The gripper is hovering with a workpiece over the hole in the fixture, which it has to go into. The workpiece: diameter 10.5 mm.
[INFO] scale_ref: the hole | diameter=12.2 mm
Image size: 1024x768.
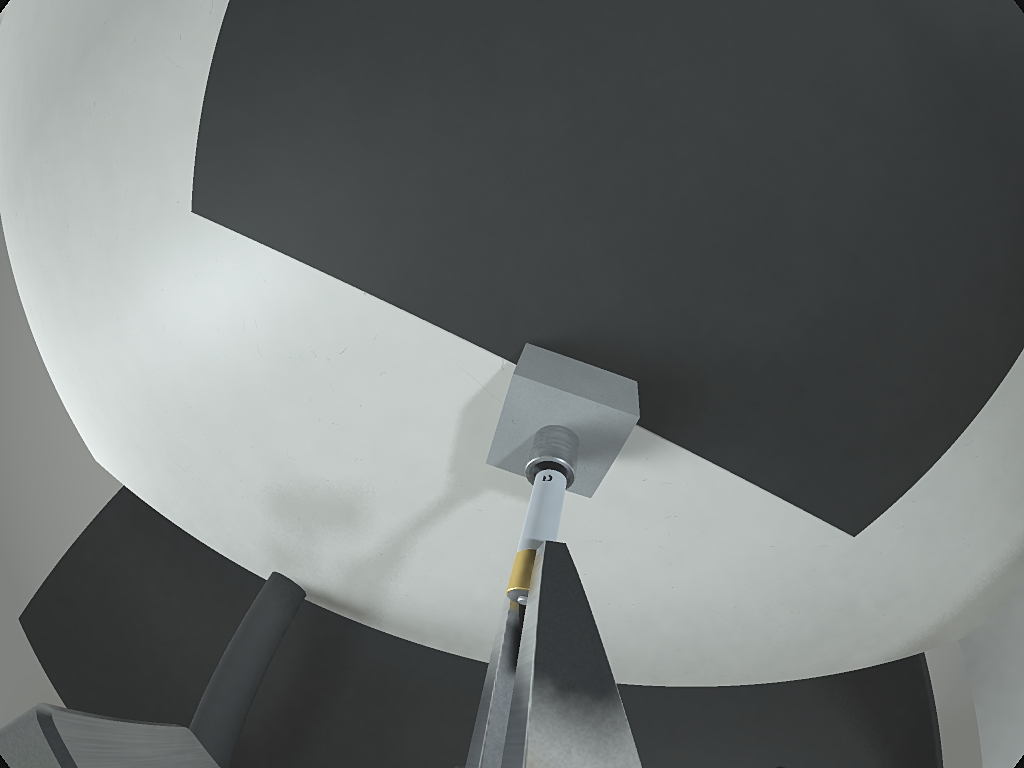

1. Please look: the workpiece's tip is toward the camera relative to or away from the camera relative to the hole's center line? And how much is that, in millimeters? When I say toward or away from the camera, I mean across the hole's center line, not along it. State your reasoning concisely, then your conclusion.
Tip at (551, 479), hole at (549, 475)
Gap along the axis ≈ 1.4 mm
Pushed straight in, it lands at (551, 477)
Its miss has a component of 0.6 px away from the camera
Scale that way ≈ 2.05 px/mm
Offset = 0.6 / 2.05 = 0.3 mm
So: Away, 0.3 mm

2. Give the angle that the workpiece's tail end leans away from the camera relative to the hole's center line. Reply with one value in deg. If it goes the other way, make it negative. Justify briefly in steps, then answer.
Tip at (551, 479)
30 mm back along its center line: (535, 555)
If it were straight, that would be at (534, 554)
The difference has a component of 0.3 px away from the camera
At about 1.83 px/mm, that's 0.3 / 1.83 = 0.2 mm
Its tail end leans asin(0.2 / 30) = 0° that way
So: 0
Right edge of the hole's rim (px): (567, 479)
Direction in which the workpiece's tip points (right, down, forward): [0.22, -0.54, 0.81]
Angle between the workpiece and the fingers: 13°
